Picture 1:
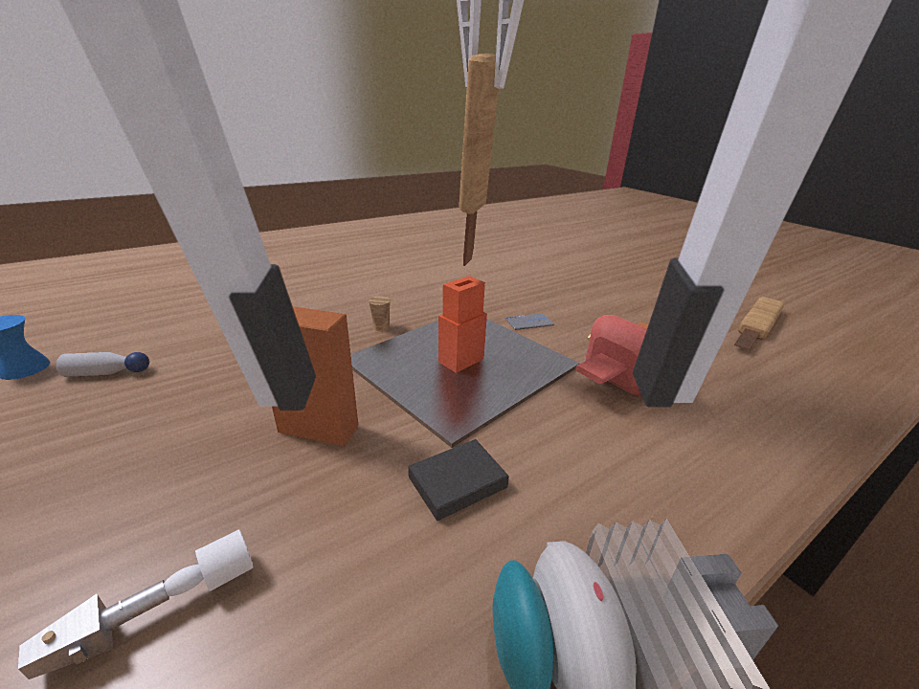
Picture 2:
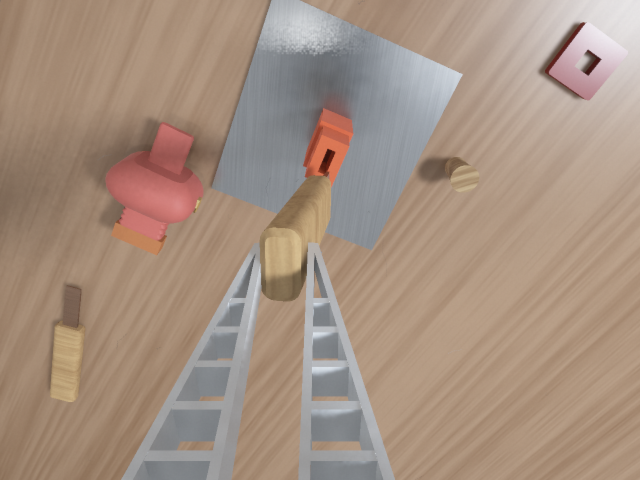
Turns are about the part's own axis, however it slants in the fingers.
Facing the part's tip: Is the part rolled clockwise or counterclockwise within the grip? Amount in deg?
1° counterclockwise
